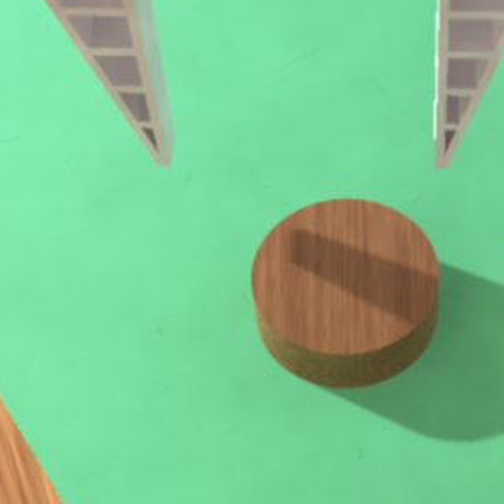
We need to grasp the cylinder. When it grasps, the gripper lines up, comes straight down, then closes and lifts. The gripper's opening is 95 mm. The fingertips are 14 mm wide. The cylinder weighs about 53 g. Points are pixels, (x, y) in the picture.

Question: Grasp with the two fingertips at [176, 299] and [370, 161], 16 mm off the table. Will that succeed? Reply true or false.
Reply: false
